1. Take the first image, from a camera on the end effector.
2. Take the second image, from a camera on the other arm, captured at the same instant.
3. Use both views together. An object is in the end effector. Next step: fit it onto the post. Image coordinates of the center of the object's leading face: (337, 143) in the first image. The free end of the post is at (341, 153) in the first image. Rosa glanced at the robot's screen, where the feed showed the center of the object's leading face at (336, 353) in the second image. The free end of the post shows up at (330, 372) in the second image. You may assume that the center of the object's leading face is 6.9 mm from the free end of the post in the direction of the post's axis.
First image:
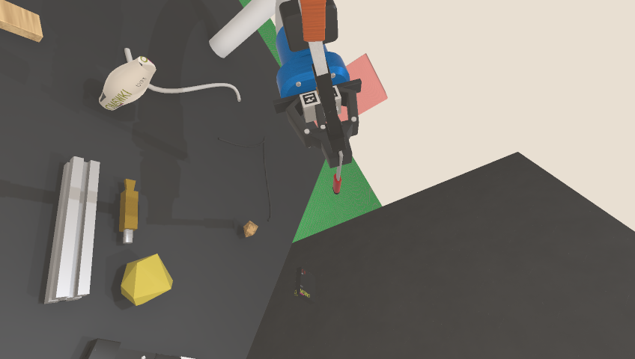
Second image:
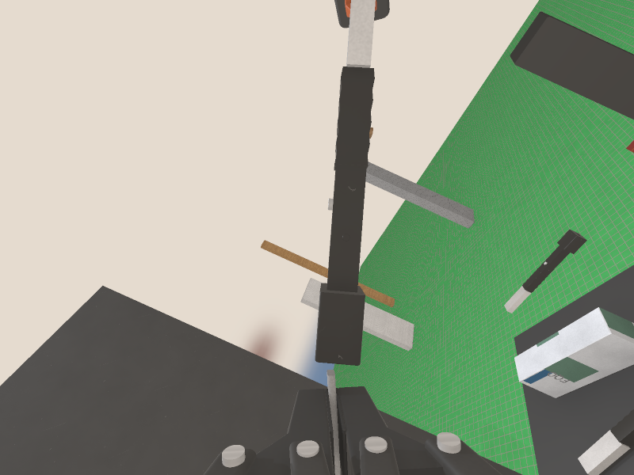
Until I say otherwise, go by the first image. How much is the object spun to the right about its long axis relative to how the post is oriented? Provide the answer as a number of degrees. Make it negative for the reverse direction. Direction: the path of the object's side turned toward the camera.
-3

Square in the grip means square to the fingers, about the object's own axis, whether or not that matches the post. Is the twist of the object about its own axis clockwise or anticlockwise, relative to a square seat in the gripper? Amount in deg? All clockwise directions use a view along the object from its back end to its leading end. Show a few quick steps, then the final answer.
Across its leading end, its midline runs from (330, 145) to (344, 141)
Square in the fingers, that would run from (330, 143) to (344, 142)
So it's rolled about 11° anticlockwise
=> 11° anticlockwise

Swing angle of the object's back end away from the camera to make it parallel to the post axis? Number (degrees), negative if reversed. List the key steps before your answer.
If it were straight, the object would be seen about 26° from end-on
It's seen about 32° from end-on
Its back end leans 32 - 26 = 6° further from the camera, so its leading end points nearer to the camera
=> -6

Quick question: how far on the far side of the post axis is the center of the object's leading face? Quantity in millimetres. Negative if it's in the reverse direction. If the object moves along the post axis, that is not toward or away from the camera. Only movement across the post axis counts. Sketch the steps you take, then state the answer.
The first image: leading end at (337, 143), post at (341, 153)
The second image: leading end at (336, 353), post at (330, 372)
Let g be the gap along the axis, d the offset away from the first image's camera, and s the offset to the right in the first image
s ≈ -4.0 mm
In the first image it looks 7.7 mm out along the axis: 0.4 g + 0.92 d + 0.02 s = 7.7
In the second image it looks 5.0 mm out along the axis: 0.97 g - 0.24 d + 0.09 s = 5.0
Solving: g = 6.9 mm, d = 5.5 mm
=> +5.5

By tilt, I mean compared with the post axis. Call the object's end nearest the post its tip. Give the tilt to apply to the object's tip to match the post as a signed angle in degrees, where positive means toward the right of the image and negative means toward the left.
-9°

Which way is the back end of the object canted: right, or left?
It's canted left.
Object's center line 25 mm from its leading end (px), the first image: (333, 125)
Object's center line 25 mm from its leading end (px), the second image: (343, 265)
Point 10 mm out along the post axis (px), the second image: (329, 338)
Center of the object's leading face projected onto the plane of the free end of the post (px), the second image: (338, 378)
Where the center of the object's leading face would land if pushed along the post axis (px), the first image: (336, 146)
